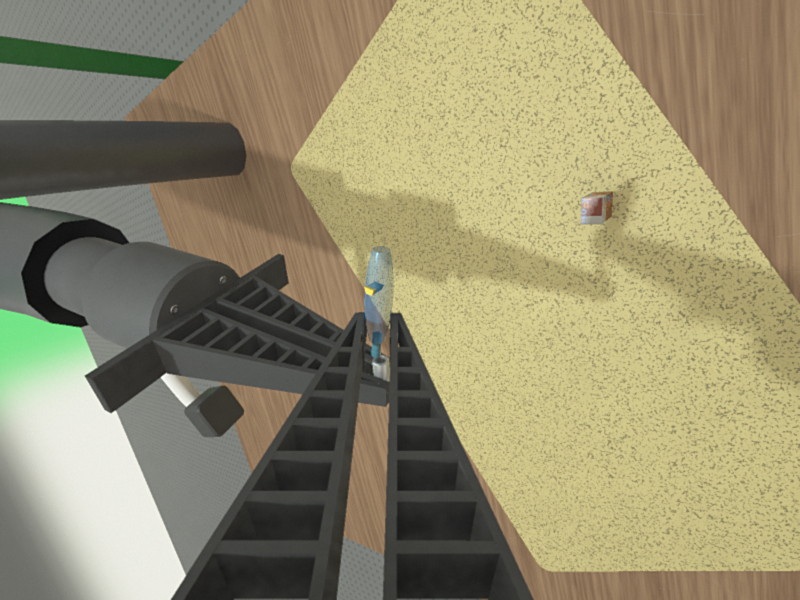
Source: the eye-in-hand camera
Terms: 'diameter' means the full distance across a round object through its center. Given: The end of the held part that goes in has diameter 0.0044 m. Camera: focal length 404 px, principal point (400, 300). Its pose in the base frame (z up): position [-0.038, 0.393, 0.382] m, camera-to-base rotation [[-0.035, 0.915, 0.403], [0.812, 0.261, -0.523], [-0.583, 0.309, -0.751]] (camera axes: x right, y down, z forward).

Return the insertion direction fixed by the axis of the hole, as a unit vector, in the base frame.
[0.99, 0.00, -0.16]
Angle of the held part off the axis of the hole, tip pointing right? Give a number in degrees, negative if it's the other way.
-7.4
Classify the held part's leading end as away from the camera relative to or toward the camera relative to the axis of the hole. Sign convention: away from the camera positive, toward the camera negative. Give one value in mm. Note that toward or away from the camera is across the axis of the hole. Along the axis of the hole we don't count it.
+3
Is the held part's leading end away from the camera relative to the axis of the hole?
Yes
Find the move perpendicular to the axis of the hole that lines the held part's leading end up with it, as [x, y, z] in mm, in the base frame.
[0.1, 3.2, 0.8]
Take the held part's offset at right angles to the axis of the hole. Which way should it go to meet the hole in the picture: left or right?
Right
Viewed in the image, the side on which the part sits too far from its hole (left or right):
Left
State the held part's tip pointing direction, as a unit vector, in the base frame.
[0.99, -0.10, -0.08]
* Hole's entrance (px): (380, 359)
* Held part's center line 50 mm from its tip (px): (380, 258)
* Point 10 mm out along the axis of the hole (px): (378, 342)
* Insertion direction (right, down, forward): [0.06, 0.85, 0.52]
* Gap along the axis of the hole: 1 mm
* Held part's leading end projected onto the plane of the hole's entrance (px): (376, 356)
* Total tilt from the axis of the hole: 7.4°
